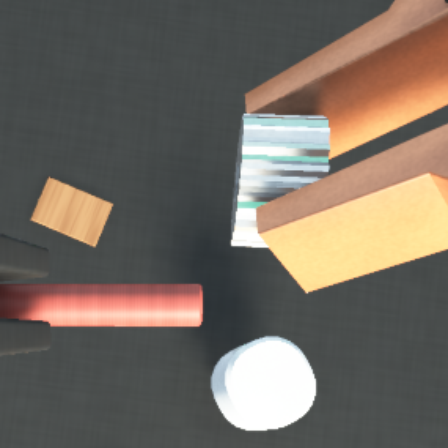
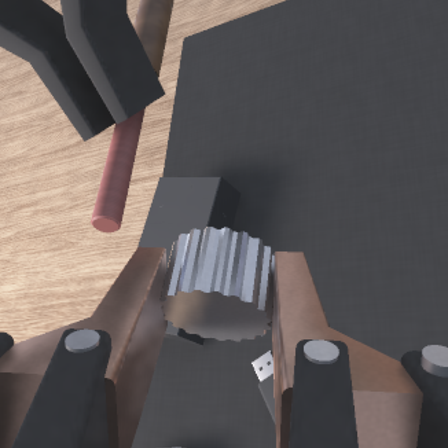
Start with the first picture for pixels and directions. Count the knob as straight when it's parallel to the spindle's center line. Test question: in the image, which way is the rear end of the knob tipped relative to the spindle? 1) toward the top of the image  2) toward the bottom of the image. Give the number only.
2
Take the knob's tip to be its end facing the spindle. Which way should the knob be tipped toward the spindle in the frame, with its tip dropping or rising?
dropping
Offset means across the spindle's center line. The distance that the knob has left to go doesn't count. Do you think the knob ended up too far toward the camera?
No
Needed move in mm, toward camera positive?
17.4 mm
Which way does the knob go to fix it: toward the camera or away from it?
Toward the camera, 17.4 mm.
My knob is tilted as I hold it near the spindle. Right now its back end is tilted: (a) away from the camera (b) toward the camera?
b
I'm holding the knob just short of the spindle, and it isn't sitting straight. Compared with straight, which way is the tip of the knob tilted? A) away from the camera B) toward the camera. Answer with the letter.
A
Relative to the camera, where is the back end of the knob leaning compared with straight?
Toward the camera
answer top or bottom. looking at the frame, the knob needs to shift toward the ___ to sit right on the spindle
bottom
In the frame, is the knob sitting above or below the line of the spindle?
Above
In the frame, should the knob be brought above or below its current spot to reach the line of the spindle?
Below
